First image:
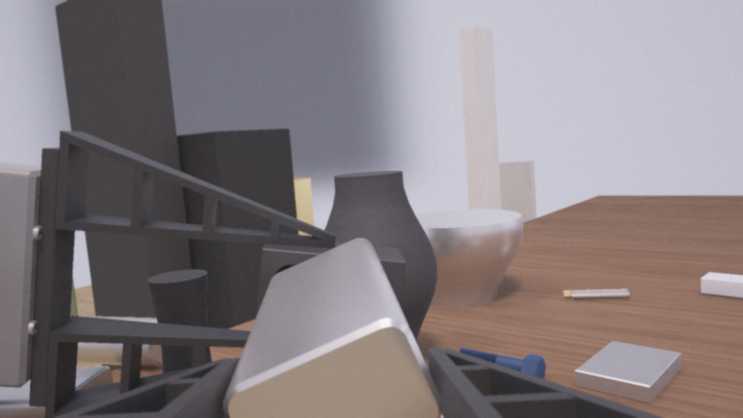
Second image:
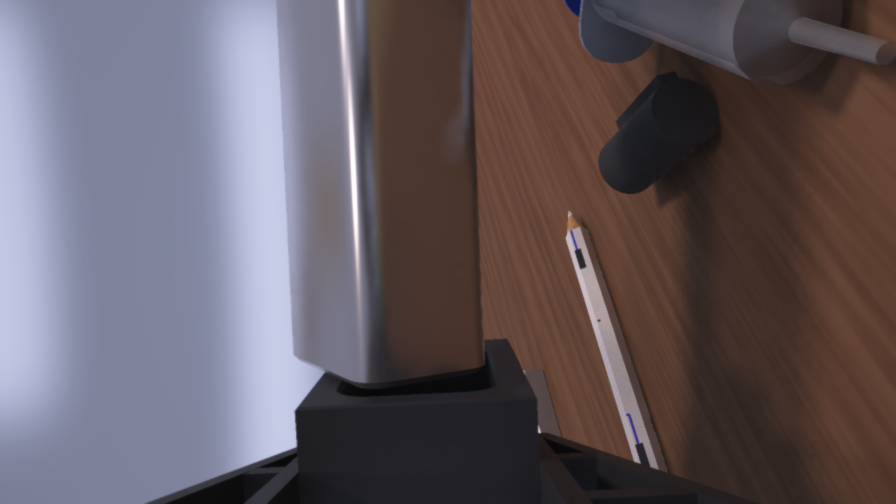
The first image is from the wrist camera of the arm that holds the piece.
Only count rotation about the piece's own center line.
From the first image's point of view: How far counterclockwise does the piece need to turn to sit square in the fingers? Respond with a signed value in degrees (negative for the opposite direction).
-22

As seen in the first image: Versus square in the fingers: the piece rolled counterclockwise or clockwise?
Counterclockwise

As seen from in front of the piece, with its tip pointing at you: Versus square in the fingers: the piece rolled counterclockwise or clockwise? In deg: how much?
22° clockwise

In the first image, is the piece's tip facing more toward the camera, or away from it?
Away
